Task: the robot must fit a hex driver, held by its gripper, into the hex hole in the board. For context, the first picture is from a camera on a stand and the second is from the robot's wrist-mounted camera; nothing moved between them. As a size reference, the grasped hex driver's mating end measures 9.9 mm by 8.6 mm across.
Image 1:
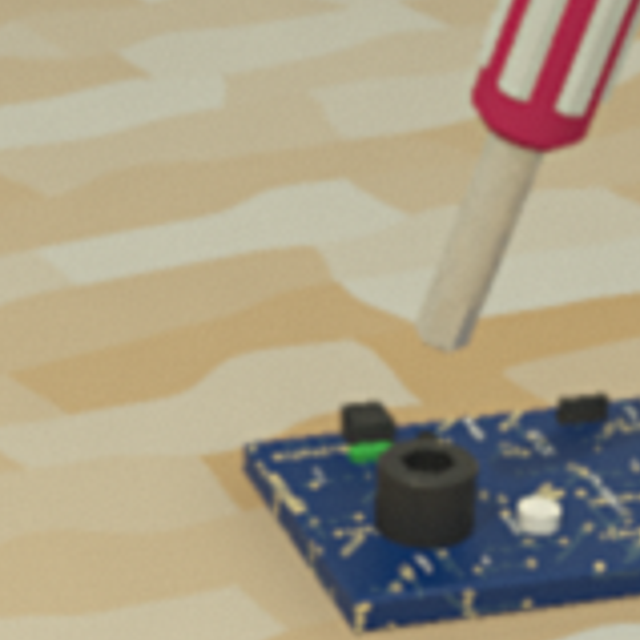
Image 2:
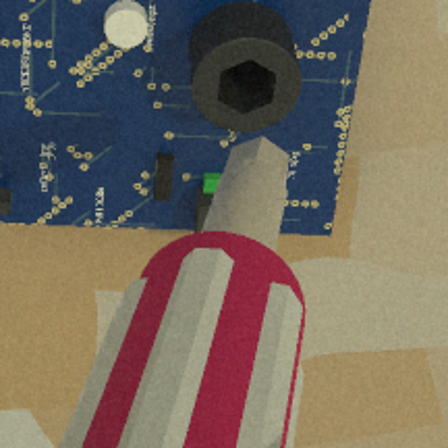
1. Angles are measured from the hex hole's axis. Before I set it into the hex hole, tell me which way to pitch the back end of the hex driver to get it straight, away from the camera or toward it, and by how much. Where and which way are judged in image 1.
Away from the camera by 5°
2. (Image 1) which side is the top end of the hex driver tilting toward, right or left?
right
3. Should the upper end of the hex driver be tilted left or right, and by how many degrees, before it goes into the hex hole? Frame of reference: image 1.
Left, 15 degrees
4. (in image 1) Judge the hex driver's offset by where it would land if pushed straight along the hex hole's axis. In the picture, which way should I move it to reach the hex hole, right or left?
left
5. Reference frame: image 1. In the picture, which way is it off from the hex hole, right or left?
right
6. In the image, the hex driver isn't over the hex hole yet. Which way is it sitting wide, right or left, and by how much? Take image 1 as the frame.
Right, 0.6 mm
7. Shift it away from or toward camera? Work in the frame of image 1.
Away
